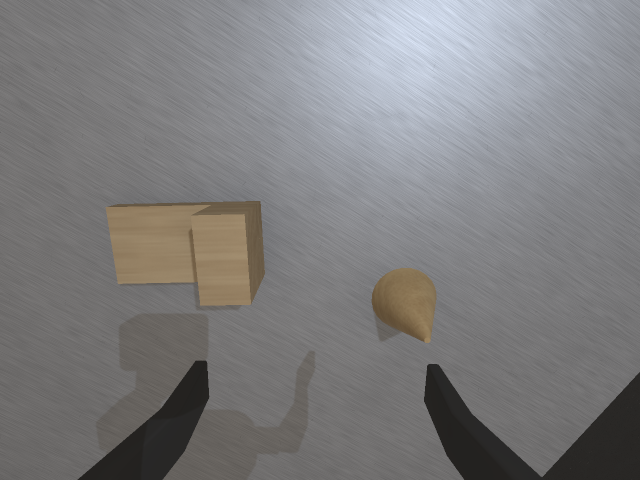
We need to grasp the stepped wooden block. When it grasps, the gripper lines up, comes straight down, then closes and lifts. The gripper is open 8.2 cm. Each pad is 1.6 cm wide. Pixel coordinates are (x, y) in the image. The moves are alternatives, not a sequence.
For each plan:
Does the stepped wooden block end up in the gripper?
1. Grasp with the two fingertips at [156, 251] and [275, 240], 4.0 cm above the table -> Yes
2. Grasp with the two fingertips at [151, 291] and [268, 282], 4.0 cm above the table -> Yes
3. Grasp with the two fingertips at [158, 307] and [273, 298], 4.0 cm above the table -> No
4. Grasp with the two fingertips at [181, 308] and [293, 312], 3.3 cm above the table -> No
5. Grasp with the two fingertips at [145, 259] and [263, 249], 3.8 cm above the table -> Yes
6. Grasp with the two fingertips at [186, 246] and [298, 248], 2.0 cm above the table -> Yes
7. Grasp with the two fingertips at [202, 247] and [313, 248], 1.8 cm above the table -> Yes
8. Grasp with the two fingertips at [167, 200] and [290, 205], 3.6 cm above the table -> Yes
